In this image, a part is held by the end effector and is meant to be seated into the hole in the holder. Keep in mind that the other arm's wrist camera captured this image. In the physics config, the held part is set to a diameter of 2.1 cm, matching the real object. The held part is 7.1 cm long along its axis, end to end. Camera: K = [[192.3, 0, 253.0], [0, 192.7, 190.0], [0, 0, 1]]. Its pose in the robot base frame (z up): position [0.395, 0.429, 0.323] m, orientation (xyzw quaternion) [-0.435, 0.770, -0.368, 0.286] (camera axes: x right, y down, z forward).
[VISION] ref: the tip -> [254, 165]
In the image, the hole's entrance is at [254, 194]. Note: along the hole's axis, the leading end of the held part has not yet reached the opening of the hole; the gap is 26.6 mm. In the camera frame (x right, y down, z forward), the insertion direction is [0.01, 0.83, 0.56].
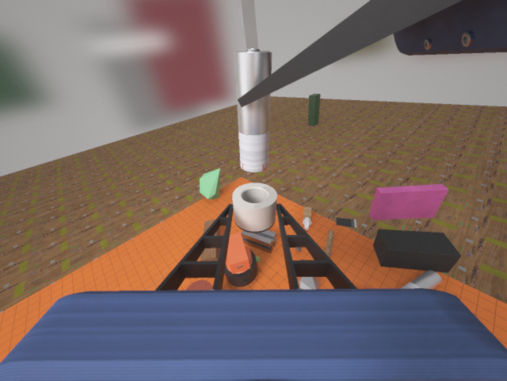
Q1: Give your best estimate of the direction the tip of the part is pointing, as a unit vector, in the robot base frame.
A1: [0.04, 0.10, -0.99]
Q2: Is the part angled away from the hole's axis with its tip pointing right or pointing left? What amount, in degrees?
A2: 0°
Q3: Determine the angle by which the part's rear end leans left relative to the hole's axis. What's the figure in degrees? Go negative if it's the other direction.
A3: 0
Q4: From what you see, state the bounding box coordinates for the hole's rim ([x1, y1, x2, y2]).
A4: [241, 187, 267, 202]
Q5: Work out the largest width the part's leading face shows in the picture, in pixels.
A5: 28 px
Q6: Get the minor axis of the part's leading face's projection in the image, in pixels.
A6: 13 px
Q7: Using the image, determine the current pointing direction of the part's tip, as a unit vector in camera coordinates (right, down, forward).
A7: [0.01, 0.83, 0.56]
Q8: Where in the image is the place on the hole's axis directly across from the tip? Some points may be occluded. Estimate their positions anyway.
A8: [254, 165]
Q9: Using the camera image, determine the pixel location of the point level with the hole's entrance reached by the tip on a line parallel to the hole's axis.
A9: [254, 194]
